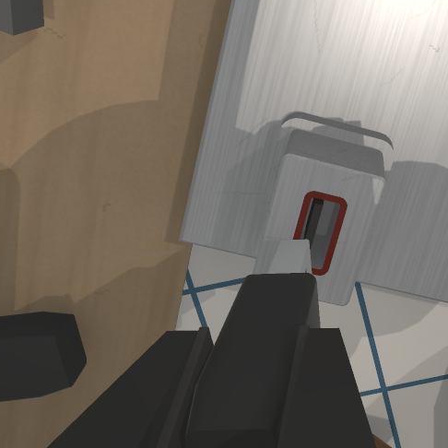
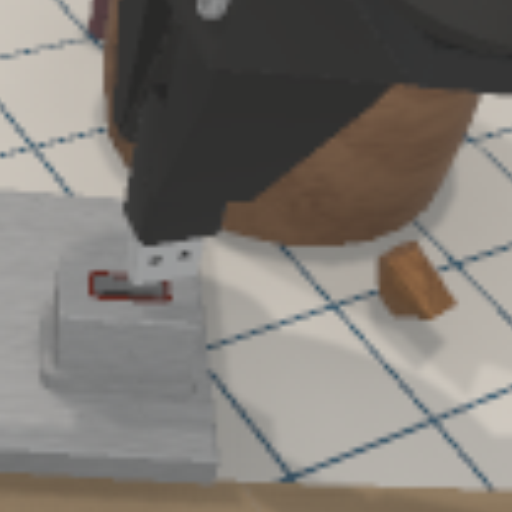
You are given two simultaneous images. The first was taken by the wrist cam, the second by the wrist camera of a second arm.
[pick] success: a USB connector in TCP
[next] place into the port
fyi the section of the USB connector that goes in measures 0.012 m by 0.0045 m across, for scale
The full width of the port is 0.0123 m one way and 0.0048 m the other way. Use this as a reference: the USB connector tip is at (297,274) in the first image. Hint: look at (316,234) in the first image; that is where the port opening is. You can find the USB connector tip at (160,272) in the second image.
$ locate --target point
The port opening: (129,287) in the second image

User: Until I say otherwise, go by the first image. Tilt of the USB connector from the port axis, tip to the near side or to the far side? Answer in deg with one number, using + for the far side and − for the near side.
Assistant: 0.4
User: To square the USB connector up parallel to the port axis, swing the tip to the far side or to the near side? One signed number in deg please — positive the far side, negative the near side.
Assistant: -0.4
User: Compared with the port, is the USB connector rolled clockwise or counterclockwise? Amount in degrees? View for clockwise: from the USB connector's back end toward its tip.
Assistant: Counterclockwise, 18.6°
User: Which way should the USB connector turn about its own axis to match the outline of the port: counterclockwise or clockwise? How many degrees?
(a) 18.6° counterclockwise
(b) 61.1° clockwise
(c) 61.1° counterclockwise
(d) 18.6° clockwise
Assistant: d
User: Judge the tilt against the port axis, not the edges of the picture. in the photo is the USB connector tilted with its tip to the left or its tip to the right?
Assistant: right
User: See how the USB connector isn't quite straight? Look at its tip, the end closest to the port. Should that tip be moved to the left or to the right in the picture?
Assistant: Left
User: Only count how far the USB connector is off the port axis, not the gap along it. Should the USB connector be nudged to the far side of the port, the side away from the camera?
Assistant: No
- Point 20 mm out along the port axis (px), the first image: (306,304)
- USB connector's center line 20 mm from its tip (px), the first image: (273,356)
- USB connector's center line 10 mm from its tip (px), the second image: (169,230)
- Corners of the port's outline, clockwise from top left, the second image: (94,275), (163,280), (165,299), (94,294)
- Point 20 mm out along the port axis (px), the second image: (145,200)
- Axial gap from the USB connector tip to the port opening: 5.5 mm
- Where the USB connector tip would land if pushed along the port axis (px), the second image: (155,295)
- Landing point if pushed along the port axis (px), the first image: (301,256)
